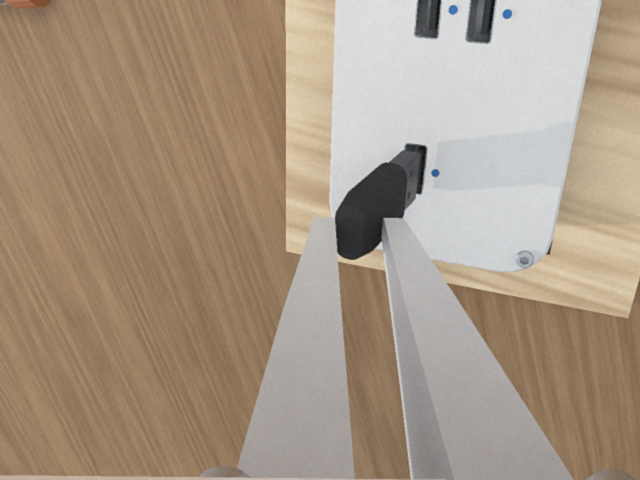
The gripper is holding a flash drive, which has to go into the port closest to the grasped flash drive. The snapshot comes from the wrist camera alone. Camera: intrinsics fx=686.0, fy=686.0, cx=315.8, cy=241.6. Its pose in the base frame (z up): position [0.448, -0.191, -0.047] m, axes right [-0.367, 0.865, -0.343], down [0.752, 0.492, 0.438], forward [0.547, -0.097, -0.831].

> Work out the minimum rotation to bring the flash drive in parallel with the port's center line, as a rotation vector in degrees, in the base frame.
[-6, -2, 0]
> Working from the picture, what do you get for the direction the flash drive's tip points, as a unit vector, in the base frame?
[-0.04, 0.11, -0.99]
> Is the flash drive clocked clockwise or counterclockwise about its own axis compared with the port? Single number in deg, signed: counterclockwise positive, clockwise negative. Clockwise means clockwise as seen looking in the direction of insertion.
0
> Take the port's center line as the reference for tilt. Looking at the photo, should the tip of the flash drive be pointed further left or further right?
It should be pointed further left.
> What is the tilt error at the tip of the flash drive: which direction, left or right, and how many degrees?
Right, 7°
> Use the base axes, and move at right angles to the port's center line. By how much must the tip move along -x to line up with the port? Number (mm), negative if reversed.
0.1
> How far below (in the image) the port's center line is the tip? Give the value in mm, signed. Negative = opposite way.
0.0
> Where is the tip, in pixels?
(409, 174)
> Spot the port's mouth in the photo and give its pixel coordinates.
(413, 169)
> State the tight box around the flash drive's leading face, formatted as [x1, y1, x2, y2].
[398, 149, 420, 199]
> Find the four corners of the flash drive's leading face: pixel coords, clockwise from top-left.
(402, 149), (420, 152), (415, 199), (398, 195)
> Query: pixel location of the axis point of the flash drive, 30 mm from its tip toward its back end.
(358, 223)
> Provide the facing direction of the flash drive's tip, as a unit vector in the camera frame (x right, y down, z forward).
[0.45, -0.41, 0.79]
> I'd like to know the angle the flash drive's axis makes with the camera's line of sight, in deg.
28°
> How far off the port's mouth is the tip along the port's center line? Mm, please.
3.8 mm
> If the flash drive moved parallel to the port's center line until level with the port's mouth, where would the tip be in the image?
(412, 169)
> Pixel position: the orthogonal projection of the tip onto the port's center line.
(410, 175)
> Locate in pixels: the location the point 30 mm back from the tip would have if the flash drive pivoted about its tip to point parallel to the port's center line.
(375, 227)
